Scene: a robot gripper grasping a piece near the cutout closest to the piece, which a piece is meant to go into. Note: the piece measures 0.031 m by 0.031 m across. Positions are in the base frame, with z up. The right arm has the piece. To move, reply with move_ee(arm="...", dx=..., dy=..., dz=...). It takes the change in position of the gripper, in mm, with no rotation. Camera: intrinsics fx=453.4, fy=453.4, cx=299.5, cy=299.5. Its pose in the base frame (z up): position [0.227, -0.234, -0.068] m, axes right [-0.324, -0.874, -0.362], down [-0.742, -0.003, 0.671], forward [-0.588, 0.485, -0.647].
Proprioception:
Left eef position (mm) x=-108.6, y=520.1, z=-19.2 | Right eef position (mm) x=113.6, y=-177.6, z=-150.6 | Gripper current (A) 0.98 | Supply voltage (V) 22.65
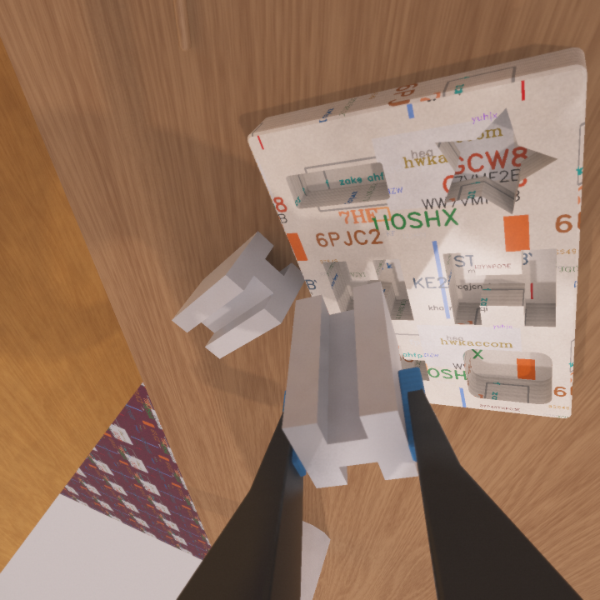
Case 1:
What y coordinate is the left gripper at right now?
520.1
